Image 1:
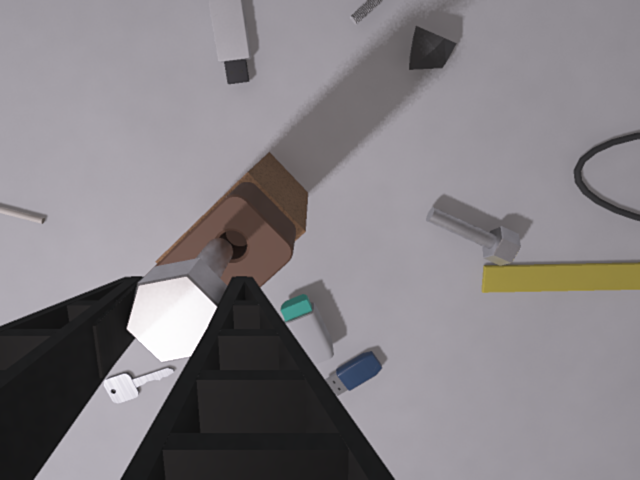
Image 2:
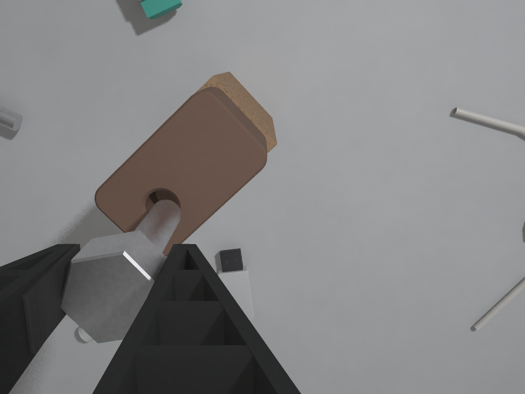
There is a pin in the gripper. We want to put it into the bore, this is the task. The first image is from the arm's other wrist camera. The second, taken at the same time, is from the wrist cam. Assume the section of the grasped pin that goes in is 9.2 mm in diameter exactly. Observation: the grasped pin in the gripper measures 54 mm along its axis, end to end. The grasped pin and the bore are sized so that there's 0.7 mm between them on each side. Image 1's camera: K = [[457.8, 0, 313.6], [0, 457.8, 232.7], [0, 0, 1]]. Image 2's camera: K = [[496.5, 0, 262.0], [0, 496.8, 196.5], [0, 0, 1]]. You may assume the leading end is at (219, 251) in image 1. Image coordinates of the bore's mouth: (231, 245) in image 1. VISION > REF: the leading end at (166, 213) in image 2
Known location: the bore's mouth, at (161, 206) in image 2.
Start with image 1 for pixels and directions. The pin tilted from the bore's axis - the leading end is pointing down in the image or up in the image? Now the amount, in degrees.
down, 1°

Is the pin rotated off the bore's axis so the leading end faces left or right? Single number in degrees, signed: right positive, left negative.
-1

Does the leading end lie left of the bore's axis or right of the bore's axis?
left
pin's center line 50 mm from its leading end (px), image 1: (179, 311)
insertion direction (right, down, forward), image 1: [0.00, -0.26, 0.97]
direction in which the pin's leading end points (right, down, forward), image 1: [-0.02, -0.23, 0.97]
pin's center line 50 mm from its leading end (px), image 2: (116, 289)
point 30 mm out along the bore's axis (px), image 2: (138, 238)
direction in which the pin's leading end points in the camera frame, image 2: [0.02, -0.28, 0.96]
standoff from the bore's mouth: 7 mm
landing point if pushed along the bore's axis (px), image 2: (170, 207)
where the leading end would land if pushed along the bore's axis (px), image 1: (223, 245)
